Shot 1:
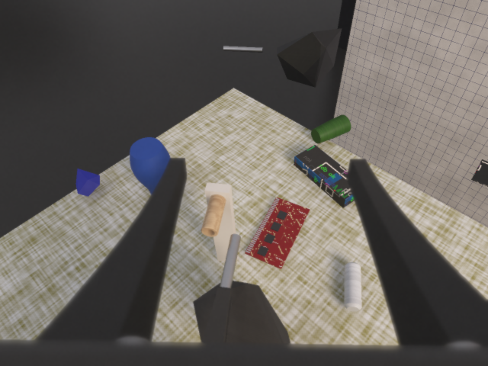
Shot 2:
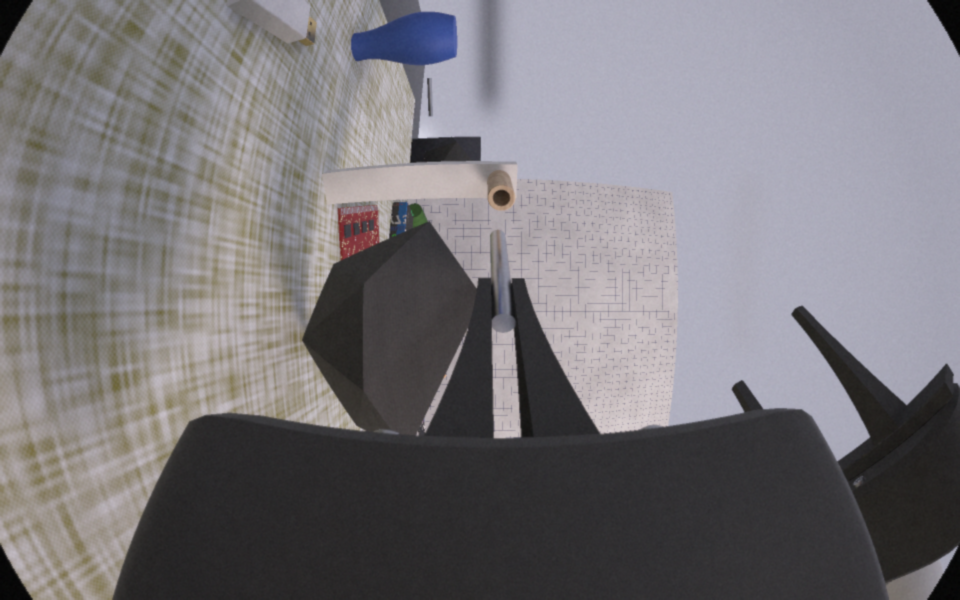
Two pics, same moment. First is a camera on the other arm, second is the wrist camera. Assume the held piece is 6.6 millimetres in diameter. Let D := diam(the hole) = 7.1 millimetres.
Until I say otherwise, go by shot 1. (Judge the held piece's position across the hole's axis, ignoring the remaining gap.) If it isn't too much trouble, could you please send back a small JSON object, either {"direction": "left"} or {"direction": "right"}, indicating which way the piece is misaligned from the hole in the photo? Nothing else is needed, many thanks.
{"direction": "right"}

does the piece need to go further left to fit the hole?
yes

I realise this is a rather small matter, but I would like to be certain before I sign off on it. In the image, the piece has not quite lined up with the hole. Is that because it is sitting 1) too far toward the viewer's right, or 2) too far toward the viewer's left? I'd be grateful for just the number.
1
